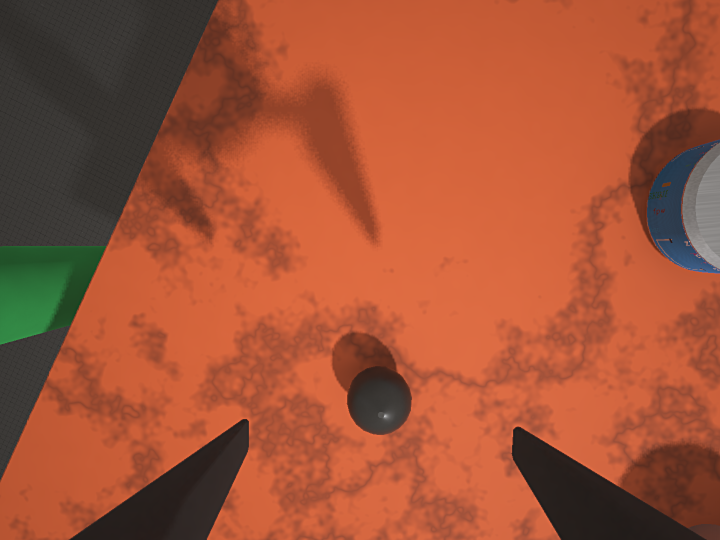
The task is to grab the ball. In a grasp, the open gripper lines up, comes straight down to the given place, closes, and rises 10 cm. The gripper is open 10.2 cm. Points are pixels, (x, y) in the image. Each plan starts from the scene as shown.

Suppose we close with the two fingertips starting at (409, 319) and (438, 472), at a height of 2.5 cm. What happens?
The fingers miss it, and close on air.

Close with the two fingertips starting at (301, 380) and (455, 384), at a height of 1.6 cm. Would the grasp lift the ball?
Yes.

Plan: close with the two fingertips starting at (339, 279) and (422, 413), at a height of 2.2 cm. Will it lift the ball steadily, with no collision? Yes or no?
No

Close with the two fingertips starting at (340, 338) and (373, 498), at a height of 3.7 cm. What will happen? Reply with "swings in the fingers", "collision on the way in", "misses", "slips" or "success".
slips

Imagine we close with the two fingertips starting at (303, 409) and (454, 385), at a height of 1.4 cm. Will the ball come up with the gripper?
Yes.
